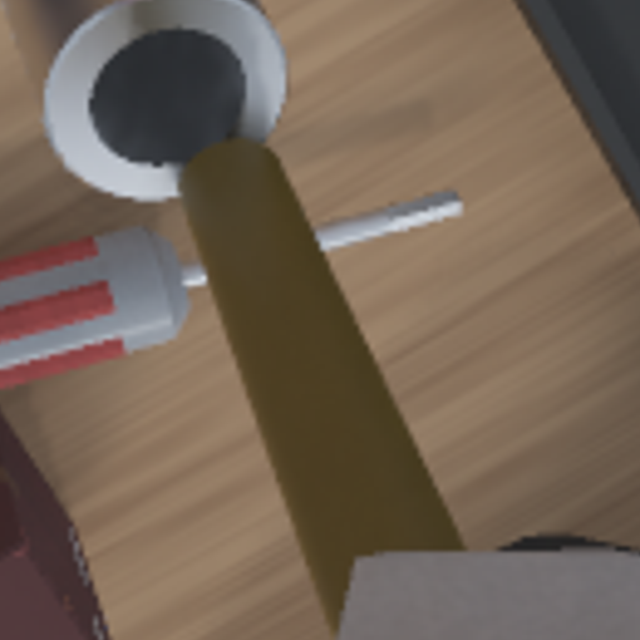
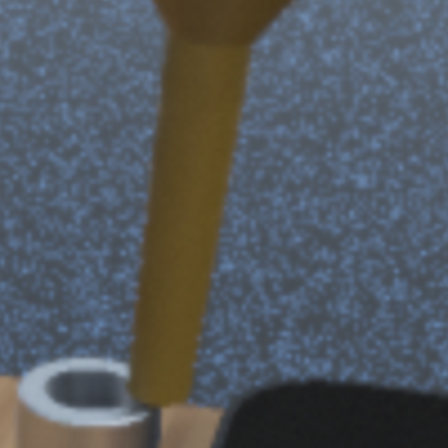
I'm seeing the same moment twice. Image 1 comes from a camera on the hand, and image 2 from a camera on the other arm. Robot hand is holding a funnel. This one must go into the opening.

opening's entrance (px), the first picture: [168, 98]
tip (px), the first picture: [230, 181]
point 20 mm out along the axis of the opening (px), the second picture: [96, 249]
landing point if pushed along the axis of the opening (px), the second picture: [157, 397]
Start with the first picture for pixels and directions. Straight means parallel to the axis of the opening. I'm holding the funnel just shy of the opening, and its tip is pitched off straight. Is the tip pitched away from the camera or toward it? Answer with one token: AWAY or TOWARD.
TOWARD
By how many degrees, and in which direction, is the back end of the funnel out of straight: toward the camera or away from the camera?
5°, away from the camera
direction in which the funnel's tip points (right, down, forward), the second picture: [-0.10, 0.87, 0.49]
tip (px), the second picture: [157, 390]
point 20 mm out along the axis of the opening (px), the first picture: [235, 249]
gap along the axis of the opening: 1 mm
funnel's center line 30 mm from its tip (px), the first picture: [341, 453]
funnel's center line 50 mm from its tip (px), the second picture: [212, 23]
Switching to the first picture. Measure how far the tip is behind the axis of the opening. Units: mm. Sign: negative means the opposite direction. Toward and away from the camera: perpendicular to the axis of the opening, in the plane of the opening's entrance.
9
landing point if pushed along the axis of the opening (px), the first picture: [226, 173]
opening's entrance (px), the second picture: [90, 389]
